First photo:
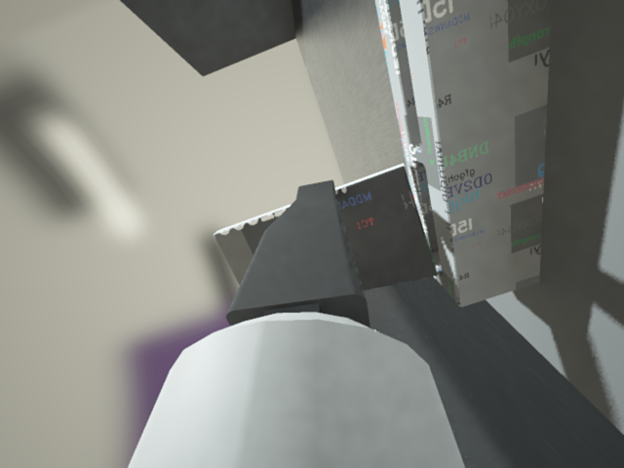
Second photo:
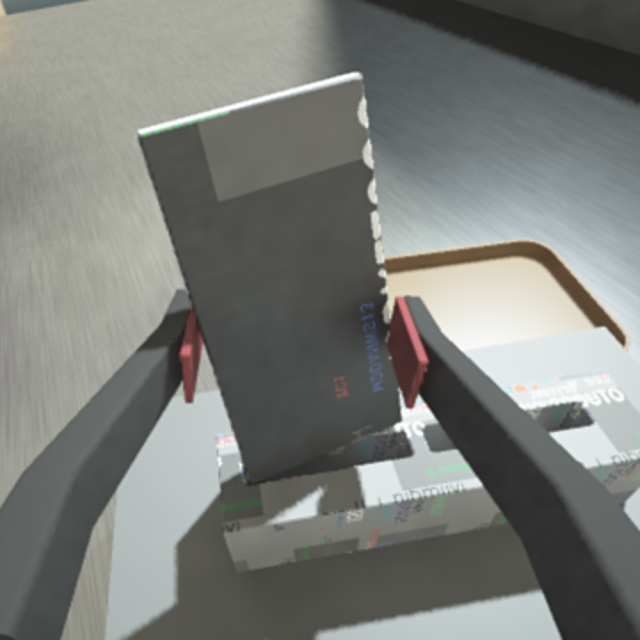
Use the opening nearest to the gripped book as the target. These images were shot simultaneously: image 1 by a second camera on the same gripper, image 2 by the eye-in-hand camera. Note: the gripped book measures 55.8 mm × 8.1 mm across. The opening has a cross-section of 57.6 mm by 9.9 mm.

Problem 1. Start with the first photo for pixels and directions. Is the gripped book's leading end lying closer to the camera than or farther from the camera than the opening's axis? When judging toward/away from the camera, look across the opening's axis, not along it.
farther
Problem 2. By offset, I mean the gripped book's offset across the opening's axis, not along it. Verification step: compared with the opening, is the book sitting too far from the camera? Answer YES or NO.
YES
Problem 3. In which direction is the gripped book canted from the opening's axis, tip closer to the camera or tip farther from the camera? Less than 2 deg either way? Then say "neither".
closer
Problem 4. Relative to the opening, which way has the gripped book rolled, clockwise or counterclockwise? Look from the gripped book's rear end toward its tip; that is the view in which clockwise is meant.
counterclockwise
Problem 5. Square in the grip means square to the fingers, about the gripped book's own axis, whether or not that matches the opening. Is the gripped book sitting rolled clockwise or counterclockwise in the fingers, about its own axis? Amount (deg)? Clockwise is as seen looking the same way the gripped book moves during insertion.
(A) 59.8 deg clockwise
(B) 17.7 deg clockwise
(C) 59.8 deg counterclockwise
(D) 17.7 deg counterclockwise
D
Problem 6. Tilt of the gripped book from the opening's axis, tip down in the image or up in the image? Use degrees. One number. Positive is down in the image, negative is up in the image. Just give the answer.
4.0
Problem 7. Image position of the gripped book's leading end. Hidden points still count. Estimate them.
(421, 221)
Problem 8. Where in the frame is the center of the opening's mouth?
(428, 222)
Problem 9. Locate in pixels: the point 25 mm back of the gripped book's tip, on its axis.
(369, 235)
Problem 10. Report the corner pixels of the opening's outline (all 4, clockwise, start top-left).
(413, 160), (424, 165), (442, 276), (432, 265)
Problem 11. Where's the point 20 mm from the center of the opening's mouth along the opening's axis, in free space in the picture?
(387, 236)
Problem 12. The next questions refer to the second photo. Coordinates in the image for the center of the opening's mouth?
(326, 456)
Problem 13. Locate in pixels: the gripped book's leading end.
(325, 445)
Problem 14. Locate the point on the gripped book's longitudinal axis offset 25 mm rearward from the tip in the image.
(312, 387)
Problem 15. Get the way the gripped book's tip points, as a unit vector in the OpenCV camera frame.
[0.22, 0.87, 0.44]
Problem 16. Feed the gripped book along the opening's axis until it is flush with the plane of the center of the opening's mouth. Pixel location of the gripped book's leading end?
(325, 448)
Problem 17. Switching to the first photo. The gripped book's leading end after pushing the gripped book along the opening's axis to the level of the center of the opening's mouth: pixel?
(425, 219)
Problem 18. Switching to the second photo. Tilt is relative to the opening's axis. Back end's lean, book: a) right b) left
b
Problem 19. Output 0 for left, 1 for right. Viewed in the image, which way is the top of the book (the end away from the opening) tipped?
0
